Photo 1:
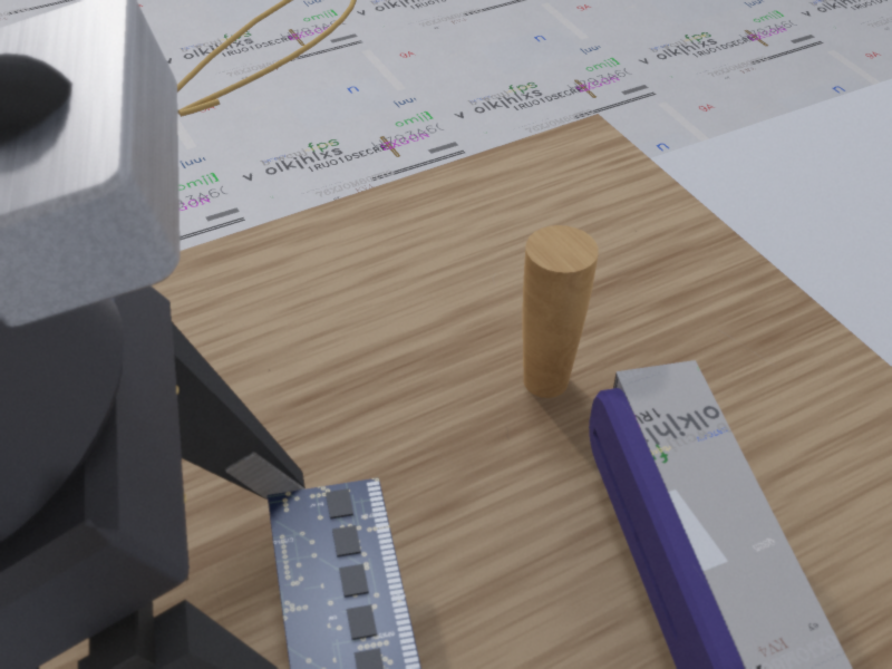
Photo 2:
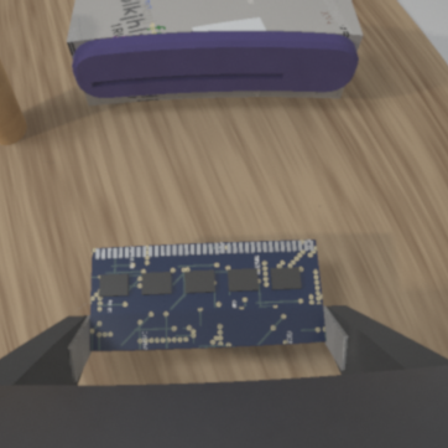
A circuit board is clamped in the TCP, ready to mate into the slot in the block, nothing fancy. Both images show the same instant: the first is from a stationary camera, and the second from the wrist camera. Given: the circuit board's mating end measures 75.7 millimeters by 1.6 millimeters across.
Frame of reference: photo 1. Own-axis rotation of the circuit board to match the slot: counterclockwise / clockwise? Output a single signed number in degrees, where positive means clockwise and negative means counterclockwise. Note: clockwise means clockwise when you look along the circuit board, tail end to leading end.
0.0
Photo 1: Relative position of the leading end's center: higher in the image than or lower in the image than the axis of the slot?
lower
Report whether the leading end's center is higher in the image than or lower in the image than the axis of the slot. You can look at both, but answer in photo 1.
lower
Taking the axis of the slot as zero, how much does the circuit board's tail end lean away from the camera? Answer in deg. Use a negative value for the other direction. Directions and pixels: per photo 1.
0.0
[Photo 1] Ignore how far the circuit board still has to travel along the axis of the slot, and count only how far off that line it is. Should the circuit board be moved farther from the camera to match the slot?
Yes
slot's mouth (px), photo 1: [632, 526]
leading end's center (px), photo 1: [401, 580]
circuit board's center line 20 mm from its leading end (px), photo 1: [333, 592]
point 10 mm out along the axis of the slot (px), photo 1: [600, 531]
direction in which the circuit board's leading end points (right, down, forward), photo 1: [0.98, -0.13, 0.16]
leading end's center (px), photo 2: [204, 243]
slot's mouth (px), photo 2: [186, 77]
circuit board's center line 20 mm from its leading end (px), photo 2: [206, 301]
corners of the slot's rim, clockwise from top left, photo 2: [91, 82], [283, 73], [282, 79], [92, 87]
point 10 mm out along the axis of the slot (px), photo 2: [187, 96]
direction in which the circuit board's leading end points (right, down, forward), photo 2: [-0.04, -0.96, 0.27]
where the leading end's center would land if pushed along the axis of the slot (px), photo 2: [197, 79]
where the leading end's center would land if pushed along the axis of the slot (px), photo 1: [636, 540]
